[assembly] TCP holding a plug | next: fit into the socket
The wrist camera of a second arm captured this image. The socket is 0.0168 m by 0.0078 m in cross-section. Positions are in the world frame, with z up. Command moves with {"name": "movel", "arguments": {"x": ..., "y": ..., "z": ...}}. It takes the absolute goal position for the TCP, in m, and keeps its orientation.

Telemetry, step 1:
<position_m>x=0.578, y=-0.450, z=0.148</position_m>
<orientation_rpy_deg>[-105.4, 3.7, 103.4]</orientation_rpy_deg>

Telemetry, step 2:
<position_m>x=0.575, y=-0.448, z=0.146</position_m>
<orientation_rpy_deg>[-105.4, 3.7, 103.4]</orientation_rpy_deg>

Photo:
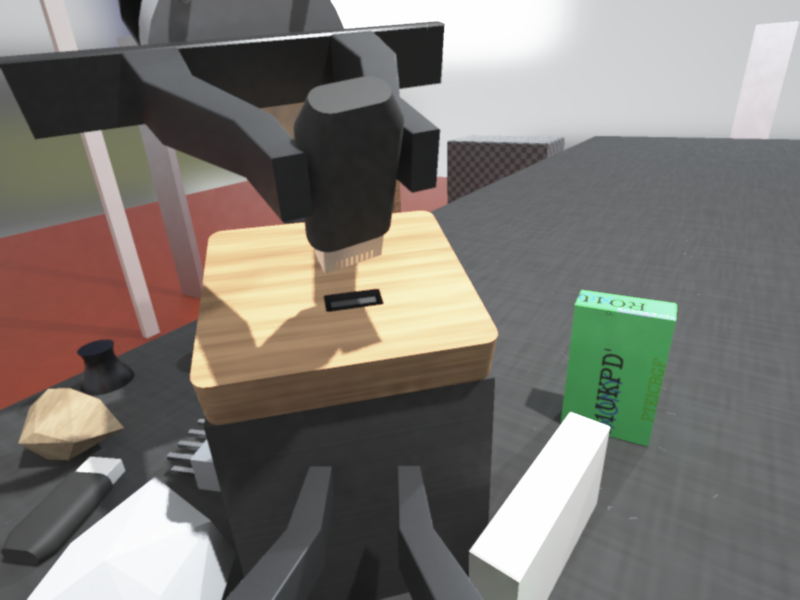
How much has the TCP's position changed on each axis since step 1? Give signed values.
x=-0.003, y=0.002, z=-0.002
